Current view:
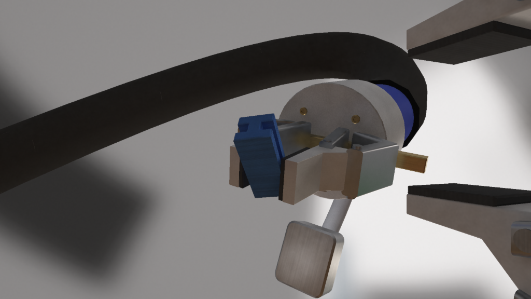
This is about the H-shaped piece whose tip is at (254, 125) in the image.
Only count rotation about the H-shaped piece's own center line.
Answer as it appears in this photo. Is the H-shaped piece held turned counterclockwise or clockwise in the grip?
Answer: Counterclockwise
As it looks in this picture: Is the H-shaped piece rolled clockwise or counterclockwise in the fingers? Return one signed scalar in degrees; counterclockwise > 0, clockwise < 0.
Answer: 25
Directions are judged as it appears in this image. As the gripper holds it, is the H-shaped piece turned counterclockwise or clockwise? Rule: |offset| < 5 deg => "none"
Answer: Counterclockwise
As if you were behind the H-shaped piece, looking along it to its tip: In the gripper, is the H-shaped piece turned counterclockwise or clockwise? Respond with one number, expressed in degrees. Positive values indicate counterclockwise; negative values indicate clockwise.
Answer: -25
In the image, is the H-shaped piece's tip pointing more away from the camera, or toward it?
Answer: Toward
